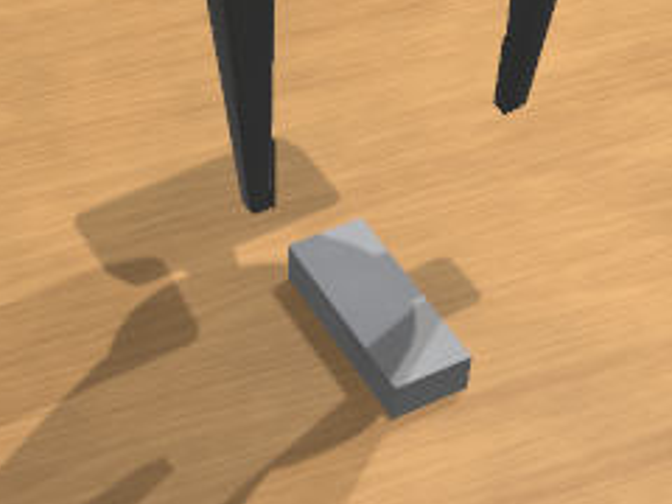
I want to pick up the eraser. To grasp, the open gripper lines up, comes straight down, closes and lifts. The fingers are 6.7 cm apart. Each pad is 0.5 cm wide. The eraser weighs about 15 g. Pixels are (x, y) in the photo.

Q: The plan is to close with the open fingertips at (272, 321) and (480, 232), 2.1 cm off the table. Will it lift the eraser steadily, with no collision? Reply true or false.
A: false
